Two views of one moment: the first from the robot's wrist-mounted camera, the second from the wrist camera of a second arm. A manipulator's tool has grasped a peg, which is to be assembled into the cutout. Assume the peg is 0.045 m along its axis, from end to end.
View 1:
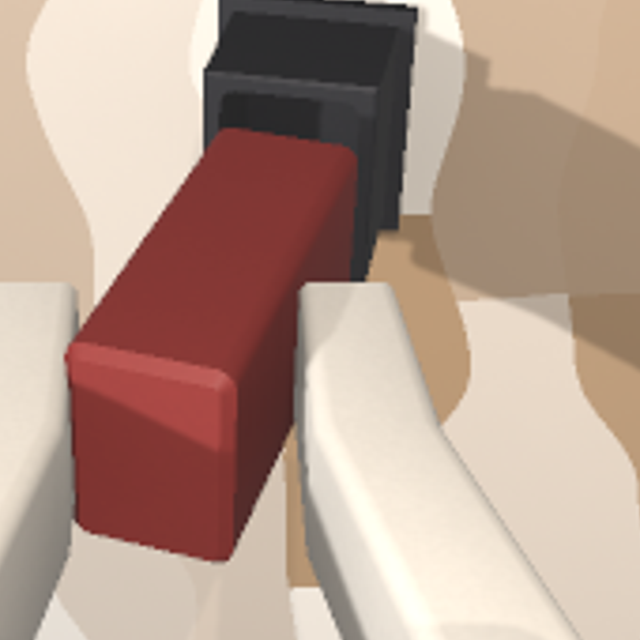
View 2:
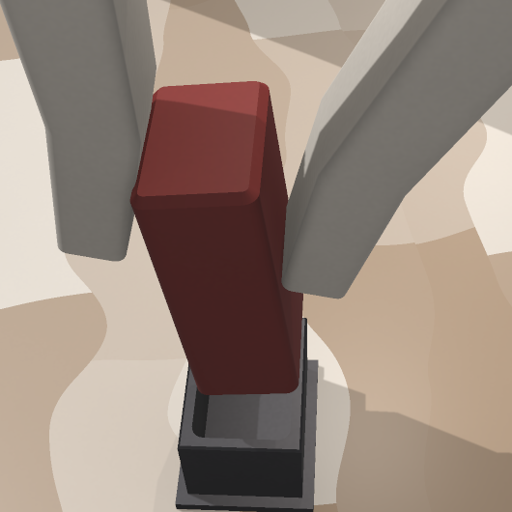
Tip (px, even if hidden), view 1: [285, 222]
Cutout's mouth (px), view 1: [286, 184]
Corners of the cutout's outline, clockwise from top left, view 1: [219, 89], [360, 103], [349, 273], [217, 257]
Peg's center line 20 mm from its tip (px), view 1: [230, 317]
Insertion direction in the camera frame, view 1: [0.23, -0.58, 0.78]
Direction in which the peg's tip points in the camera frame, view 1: [0.33, -0.56, 0.76]
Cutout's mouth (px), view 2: [245, 379]
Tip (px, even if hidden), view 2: [253, 338]
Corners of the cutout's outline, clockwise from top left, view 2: [204, 323], [295, 325], [289, 440], [190, 437]
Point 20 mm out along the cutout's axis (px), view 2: [238, 310]
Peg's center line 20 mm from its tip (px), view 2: [233, 260]
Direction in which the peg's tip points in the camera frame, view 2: [0.12, 0.64, 0.76]
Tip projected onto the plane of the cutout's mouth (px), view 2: [256, 373]
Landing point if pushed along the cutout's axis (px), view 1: [301, 176]
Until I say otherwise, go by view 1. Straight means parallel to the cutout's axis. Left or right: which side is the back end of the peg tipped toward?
Left
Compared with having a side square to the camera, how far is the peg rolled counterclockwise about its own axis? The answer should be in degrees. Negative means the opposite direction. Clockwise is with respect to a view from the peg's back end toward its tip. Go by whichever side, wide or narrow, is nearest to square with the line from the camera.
+23
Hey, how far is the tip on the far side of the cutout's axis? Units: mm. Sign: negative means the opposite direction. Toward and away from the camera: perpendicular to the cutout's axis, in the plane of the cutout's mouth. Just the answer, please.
-1.7
